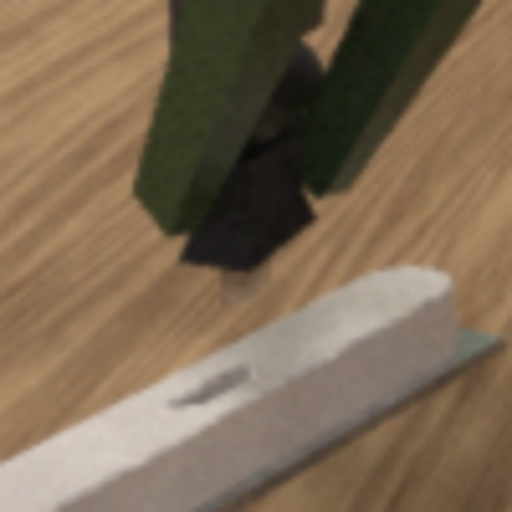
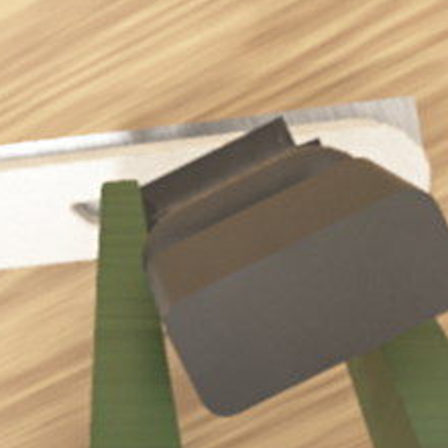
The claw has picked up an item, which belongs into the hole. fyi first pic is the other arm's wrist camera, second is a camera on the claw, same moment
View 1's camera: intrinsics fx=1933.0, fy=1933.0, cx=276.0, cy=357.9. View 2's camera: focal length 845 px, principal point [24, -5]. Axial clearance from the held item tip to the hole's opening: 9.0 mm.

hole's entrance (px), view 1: [218, 385]
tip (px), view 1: [249, 290]
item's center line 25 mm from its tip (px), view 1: [250, 140]
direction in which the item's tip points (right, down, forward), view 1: [-0.01, 0.93, 0.38]
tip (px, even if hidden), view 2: [208, 174]
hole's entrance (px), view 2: [121, 211]
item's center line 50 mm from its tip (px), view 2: [300, 281]
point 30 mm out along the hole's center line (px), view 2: [125, 253]
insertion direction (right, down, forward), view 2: [0.10, 0.04, 0.99]
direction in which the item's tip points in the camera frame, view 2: [0.01, -0.04, 1.00]
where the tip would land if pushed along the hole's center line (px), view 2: [202, 166]
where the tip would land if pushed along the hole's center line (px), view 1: [256, 342]
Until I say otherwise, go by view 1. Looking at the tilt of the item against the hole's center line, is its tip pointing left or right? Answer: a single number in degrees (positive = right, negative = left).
-7
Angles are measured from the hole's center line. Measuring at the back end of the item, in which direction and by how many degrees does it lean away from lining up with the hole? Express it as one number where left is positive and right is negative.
-7°
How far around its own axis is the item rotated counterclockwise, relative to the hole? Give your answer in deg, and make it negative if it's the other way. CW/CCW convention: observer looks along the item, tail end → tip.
19
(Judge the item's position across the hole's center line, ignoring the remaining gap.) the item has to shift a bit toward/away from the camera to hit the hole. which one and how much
toward, 15.9 mm
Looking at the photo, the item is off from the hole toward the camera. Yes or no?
No
